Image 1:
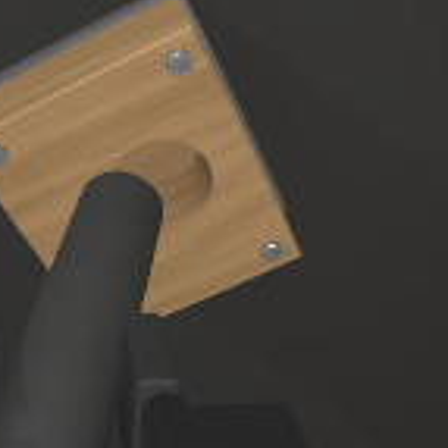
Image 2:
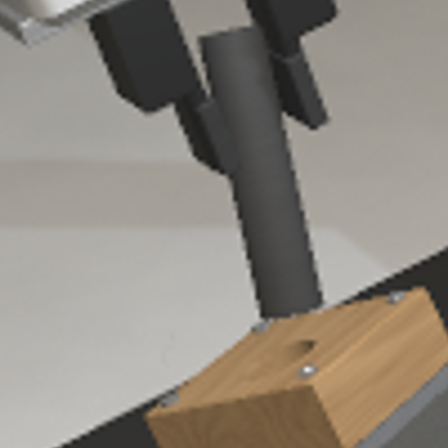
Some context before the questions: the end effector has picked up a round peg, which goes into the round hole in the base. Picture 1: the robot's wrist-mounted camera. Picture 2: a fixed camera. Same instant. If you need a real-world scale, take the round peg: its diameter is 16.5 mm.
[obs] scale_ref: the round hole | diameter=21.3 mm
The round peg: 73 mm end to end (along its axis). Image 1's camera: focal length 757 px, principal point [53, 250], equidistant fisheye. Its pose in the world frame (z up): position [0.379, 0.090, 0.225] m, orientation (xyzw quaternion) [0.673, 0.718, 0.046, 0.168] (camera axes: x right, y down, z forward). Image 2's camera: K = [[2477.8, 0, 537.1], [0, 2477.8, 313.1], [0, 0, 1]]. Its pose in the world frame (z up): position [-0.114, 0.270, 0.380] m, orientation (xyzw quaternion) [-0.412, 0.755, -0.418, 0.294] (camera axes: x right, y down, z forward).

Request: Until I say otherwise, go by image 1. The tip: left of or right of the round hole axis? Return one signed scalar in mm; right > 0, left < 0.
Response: -8.8

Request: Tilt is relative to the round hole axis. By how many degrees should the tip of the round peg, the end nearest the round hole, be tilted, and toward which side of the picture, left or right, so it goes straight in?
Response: 14° to the left

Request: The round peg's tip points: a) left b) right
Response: b

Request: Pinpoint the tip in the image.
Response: [121, 208]

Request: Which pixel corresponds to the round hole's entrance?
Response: [161, 185]

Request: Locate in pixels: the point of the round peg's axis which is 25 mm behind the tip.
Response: [95, 288]

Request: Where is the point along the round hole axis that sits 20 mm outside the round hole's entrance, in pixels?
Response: [174, 242]

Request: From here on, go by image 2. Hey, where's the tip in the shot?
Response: [292, 311]

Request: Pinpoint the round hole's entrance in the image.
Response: [277, 359]

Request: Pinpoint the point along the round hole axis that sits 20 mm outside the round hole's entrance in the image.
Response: [243, 291]

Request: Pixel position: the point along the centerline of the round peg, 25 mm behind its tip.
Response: [271, 216]

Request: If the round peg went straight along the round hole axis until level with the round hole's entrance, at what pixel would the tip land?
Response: [308, 342]

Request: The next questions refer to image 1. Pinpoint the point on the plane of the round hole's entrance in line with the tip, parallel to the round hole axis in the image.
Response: [117, 184]
